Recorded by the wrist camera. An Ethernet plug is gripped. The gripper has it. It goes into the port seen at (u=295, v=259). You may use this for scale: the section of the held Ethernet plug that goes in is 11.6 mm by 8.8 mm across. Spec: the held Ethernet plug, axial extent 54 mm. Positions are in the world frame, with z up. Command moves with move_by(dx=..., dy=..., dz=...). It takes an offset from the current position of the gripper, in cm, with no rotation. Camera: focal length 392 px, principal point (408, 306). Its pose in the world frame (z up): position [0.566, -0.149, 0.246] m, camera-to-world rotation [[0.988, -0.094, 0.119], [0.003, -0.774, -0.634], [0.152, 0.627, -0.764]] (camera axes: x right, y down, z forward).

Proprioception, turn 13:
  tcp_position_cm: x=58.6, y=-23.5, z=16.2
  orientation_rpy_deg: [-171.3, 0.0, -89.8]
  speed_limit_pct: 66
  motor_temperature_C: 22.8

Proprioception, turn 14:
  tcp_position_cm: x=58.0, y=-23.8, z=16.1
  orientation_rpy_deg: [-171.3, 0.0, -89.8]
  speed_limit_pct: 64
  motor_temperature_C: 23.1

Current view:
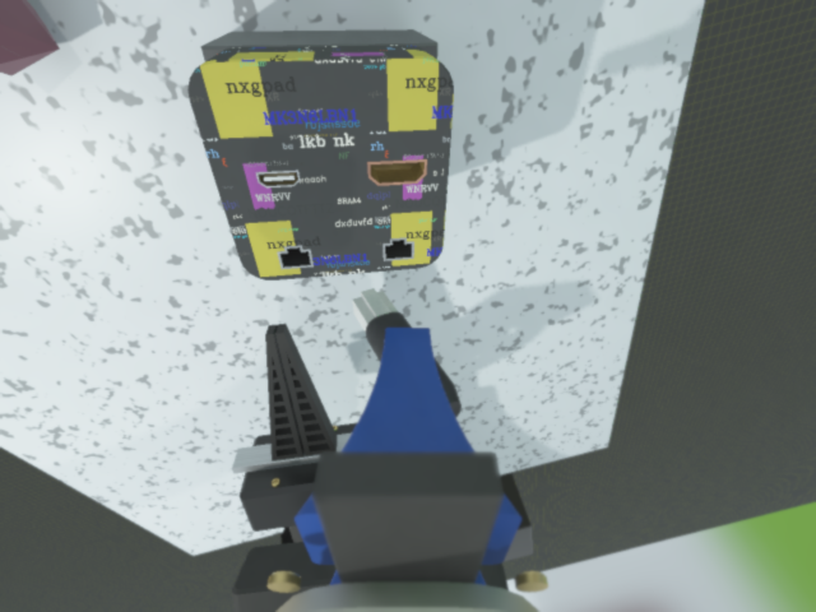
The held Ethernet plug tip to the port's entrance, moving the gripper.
move_by(dx=-2.9, dy=-0.5, dz=-4.0)

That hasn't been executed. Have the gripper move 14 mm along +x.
move_by(dx=1.4, dy=0.0, dz=0.0)
